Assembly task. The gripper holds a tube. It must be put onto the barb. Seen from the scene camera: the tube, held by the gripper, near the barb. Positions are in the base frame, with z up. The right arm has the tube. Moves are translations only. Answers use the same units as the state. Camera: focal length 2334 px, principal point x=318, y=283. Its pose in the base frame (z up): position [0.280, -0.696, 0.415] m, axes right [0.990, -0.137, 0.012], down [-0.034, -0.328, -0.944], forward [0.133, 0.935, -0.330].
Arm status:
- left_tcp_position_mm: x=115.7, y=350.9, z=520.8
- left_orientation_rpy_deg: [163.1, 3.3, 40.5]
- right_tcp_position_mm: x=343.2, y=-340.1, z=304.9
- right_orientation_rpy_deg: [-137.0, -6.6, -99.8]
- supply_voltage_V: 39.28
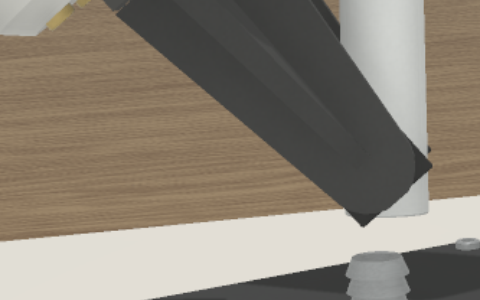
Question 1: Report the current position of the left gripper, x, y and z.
x=115.7, y=350.9, z=520.8

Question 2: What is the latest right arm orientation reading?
[-137.0, -6.6, -99.8]

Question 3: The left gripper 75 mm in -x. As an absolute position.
x=40.7, y=350.9, z=520.8

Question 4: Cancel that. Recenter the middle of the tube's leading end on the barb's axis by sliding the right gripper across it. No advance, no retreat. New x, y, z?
x=342.3, y=-332.4, z=304.0
